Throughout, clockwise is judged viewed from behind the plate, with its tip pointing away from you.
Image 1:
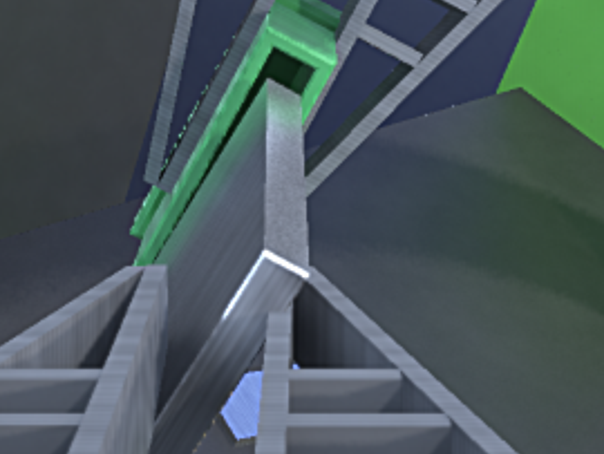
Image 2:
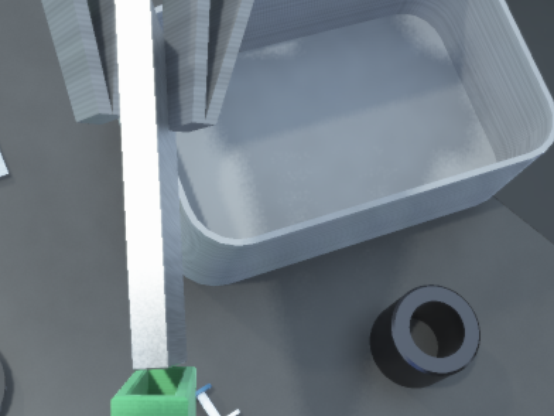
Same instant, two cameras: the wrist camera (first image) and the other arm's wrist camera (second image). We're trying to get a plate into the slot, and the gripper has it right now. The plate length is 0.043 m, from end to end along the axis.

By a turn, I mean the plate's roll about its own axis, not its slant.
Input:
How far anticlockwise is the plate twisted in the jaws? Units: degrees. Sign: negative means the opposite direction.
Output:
-31

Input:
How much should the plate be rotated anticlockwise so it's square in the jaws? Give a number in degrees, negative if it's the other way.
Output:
31
